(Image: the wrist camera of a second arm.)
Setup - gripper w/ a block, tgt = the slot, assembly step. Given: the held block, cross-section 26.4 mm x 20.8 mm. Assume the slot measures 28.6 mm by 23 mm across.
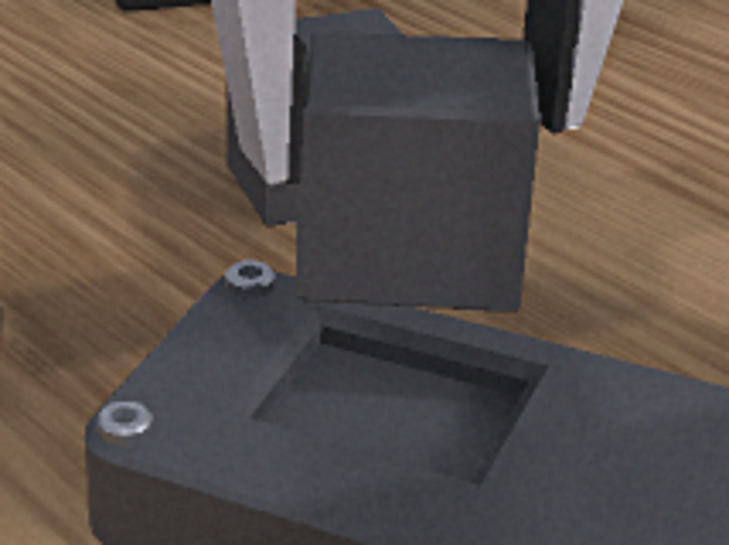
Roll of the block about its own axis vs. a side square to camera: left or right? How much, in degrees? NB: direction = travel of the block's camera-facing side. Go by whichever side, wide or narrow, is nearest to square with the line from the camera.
1° right

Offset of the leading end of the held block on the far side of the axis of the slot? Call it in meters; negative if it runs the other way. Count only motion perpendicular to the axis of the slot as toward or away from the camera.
0.0070

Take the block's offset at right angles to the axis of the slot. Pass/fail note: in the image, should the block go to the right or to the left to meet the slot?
To the left

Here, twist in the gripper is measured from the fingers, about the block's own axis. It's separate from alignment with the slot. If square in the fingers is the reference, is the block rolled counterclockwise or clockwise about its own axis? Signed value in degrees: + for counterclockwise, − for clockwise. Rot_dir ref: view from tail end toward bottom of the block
-26

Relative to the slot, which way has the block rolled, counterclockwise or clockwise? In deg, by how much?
20° counterclockwise

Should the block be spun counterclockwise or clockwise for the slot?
Clockwise
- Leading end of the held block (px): (407, 263)
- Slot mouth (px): (391, 388)
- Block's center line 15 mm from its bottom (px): (414, 157)
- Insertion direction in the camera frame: [0.02, 0.85, 0.53]
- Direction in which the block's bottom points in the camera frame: [0.02, 0.85, 0.53]

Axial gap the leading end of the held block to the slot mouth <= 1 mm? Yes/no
No
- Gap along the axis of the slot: 0.0141 m
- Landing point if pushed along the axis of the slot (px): (401, 356)
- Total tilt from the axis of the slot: 0°
